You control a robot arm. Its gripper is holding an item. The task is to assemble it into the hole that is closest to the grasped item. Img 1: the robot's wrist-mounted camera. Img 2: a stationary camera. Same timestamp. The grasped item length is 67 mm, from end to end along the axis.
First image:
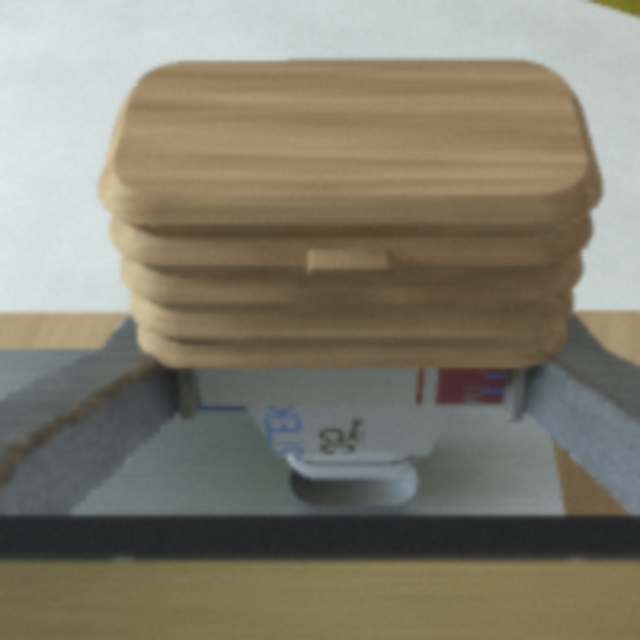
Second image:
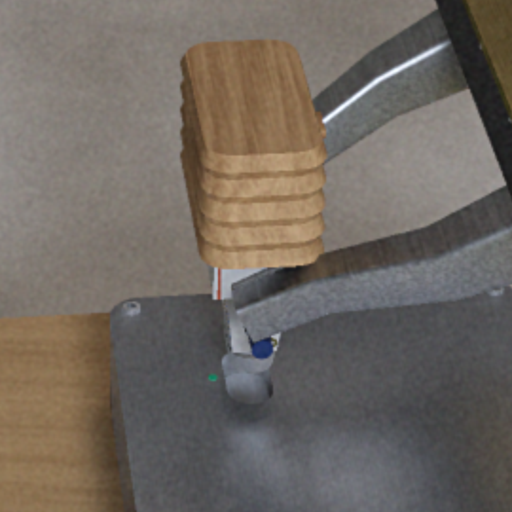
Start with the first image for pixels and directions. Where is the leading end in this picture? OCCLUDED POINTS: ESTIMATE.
(353, 453)

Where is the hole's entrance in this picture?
(353, 479)

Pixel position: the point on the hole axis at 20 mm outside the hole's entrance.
(353, 411)

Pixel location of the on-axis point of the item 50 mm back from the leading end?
(351, 233)

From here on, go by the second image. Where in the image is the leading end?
(248, 347)

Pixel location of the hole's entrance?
(247, 376)

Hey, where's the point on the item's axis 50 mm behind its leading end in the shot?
(250, 161)

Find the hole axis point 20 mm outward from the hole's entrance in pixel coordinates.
(248, 304)

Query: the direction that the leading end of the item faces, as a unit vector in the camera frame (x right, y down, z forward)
[-0.02, 0.87, 0.49]

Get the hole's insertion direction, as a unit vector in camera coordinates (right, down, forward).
[-0.03, 0.87, 0.49]

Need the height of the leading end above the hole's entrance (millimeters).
8 mm

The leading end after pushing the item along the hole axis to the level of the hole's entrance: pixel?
(247, 376)

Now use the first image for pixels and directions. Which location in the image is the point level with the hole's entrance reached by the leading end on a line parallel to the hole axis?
(353, 479)

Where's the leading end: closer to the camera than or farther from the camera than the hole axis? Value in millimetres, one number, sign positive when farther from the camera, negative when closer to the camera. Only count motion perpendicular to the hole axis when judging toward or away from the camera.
0

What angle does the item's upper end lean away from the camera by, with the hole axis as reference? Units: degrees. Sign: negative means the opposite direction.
0.3

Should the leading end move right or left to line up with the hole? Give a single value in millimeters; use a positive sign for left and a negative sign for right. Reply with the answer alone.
0

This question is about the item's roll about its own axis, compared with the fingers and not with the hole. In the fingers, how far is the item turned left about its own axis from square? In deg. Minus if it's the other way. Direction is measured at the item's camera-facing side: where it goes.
0.0
